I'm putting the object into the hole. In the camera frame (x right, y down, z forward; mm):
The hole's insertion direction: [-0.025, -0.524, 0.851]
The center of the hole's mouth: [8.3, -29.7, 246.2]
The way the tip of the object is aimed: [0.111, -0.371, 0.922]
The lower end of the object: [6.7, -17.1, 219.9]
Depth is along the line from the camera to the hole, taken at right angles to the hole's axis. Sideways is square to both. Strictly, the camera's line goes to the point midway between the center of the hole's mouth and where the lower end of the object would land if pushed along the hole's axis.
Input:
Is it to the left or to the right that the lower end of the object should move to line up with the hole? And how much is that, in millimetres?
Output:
right, 1.9 mm

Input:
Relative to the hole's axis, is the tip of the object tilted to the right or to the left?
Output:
right

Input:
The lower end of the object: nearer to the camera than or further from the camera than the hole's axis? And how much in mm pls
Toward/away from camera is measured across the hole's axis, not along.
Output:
nearer, 3.3 mm

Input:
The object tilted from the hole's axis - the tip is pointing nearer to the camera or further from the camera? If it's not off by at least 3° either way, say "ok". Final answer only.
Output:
further
